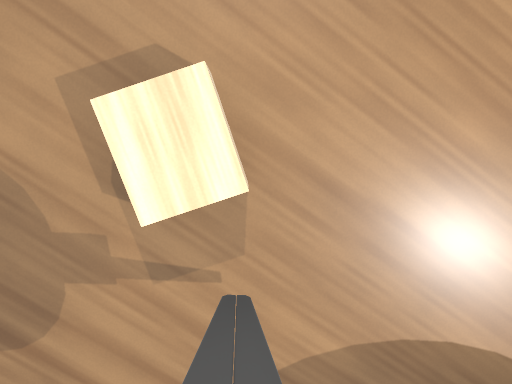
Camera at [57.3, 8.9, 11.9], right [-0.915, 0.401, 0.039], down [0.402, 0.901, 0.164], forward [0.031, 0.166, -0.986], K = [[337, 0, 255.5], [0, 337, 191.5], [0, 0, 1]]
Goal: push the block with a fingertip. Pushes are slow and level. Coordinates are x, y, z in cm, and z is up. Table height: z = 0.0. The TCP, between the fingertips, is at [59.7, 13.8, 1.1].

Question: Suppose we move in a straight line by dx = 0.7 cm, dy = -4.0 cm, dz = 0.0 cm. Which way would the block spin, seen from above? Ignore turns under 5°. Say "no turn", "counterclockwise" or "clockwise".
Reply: clockwise
